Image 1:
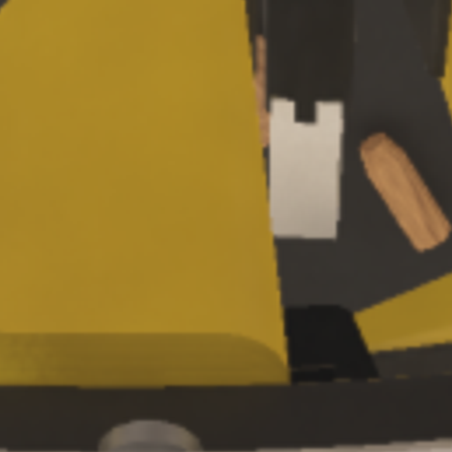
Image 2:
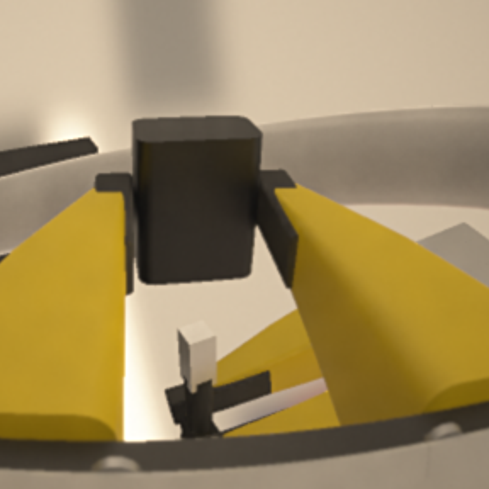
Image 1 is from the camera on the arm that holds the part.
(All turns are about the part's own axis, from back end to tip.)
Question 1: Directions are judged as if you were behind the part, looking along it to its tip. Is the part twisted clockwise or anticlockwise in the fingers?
Clockwise

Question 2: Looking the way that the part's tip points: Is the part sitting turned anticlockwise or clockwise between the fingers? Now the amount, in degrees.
10 degrees clockwise

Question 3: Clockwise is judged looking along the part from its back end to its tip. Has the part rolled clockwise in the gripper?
Yes

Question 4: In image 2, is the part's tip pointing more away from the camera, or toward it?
Toward

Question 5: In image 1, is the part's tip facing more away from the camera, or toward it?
Away
